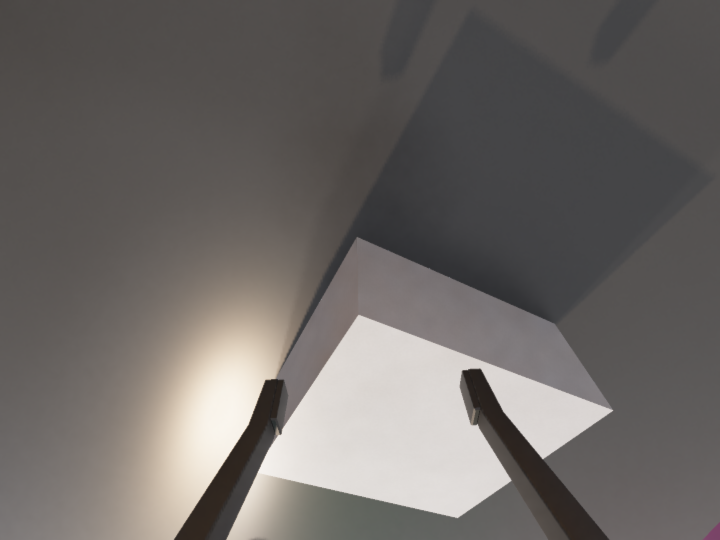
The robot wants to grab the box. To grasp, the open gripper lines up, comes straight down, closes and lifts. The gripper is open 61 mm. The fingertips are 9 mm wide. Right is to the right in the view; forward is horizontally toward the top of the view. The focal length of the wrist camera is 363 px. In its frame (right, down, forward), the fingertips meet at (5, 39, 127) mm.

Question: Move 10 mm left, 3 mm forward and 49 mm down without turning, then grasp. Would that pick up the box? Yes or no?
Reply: No
